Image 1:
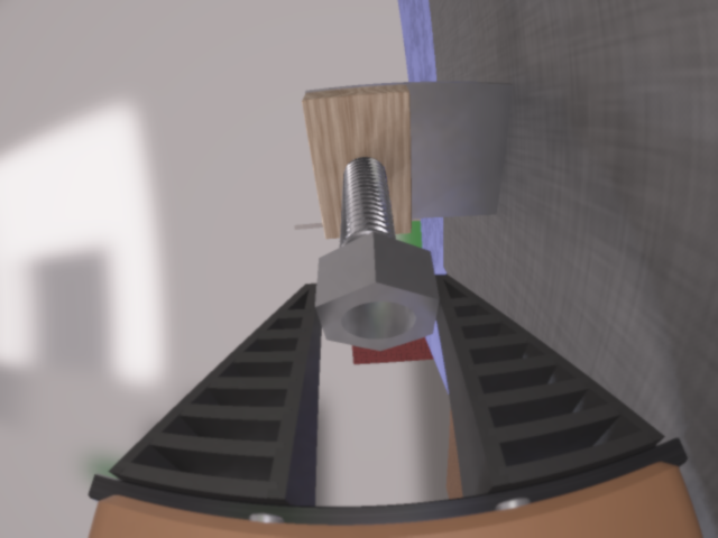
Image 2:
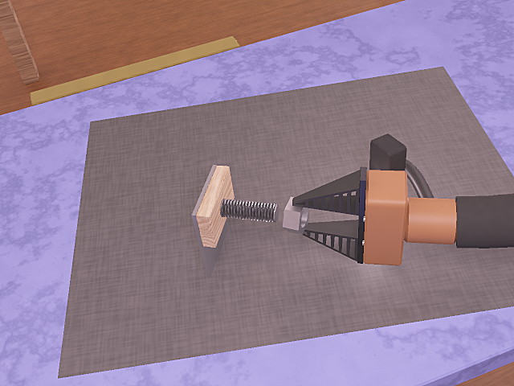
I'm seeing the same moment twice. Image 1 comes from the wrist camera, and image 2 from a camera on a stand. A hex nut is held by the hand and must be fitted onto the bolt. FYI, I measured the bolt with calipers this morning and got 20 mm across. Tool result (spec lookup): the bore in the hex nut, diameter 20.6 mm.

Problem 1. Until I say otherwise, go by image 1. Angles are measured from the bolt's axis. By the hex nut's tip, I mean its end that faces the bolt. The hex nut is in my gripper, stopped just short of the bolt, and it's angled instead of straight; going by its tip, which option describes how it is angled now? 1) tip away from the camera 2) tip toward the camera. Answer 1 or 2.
2
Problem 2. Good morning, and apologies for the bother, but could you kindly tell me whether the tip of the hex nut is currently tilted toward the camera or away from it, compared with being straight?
Toward
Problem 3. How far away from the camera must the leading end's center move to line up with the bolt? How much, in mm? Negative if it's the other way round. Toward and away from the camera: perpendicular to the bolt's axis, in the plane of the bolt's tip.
2.2
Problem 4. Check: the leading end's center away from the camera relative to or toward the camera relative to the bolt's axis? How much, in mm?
toward, 2.2 mm
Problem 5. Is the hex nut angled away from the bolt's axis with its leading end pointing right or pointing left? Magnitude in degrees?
0°
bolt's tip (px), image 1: (368, 255)
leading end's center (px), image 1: (376, 273)
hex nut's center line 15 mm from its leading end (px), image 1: (378, 315)
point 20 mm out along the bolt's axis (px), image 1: (370, 299)
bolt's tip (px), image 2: (277, 213)
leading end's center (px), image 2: (288, 214)
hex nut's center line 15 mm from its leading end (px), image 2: (302, 217)
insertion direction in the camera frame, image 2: [-0.96, -0.09, 0.25]
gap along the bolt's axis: 11.3 mm
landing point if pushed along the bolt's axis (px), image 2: (277, 213)
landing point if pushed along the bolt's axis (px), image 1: (374, 249)
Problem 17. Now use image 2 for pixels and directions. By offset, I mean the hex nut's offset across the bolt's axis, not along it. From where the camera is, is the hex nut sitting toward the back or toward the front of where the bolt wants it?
back
